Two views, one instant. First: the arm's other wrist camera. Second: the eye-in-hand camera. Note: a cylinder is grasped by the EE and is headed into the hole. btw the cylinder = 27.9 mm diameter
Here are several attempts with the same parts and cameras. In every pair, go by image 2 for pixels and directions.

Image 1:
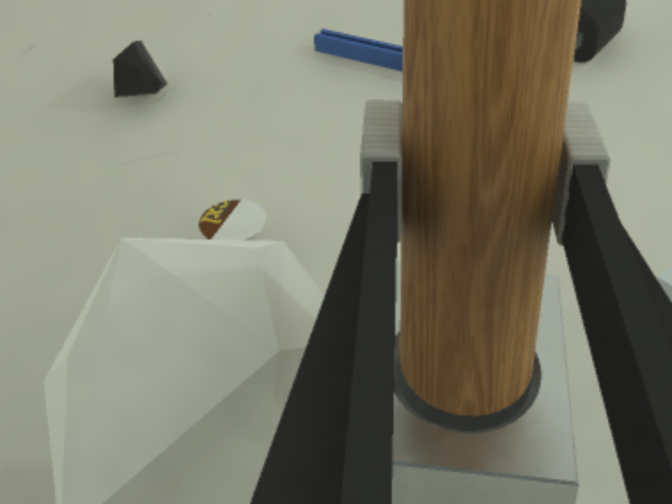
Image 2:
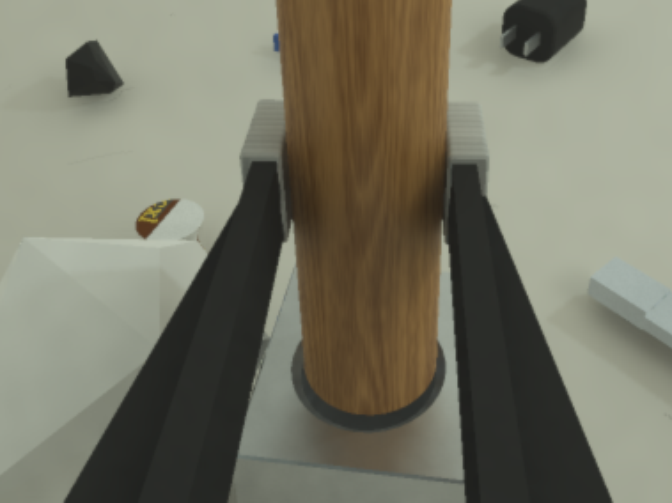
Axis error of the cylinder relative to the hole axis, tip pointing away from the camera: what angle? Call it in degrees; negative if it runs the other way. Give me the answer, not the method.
0

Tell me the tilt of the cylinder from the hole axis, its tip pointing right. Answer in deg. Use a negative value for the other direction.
0

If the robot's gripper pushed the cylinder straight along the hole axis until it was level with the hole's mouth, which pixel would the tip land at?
(370, 364)

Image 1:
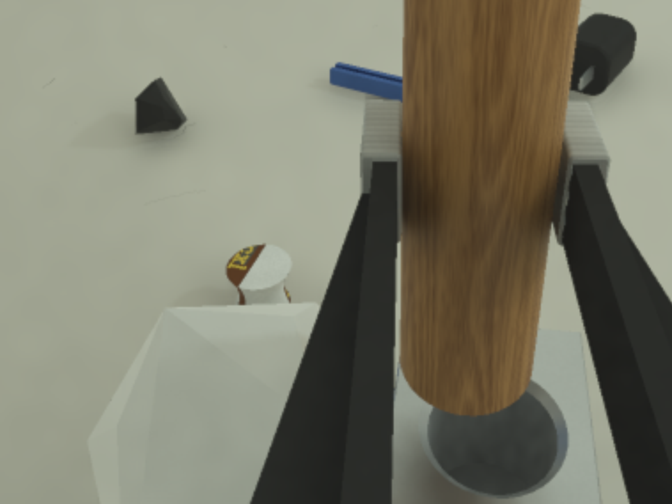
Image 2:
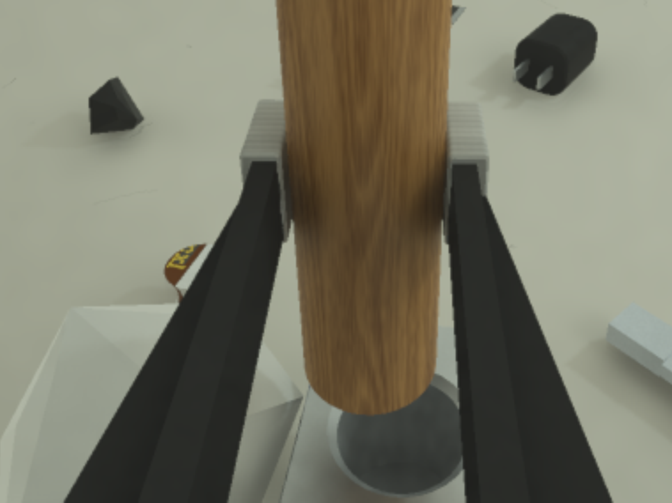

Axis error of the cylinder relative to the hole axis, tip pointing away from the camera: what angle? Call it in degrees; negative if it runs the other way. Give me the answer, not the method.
0

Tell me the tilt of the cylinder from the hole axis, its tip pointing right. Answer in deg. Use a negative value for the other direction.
0

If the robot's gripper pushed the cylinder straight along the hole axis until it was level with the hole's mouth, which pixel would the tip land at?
(371, 417)

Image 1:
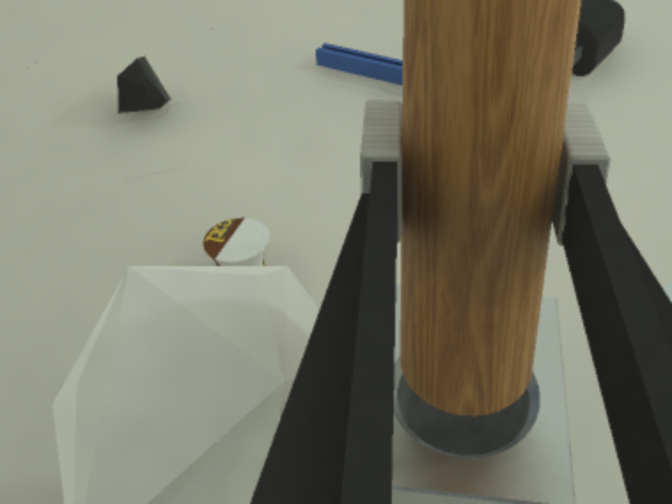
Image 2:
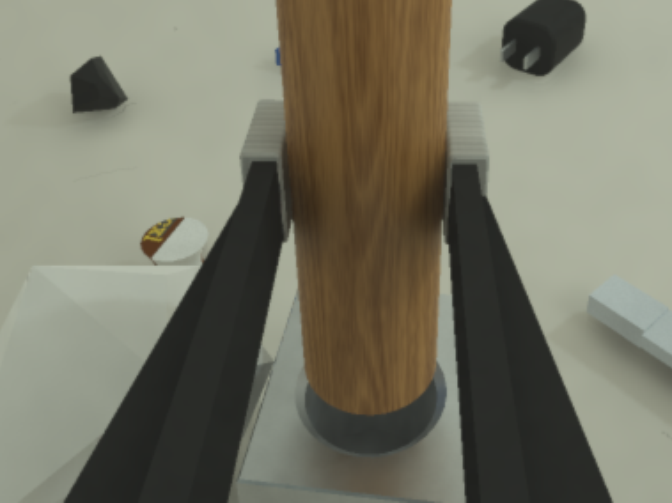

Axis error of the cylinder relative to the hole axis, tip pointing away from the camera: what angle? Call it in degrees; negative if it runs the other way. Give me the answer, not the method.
0

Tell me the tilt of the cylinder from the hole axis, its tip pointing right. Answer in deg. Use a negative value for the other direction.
0

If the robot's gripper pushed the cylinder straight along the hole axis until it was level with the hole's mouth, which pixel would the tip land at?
(370, 388)
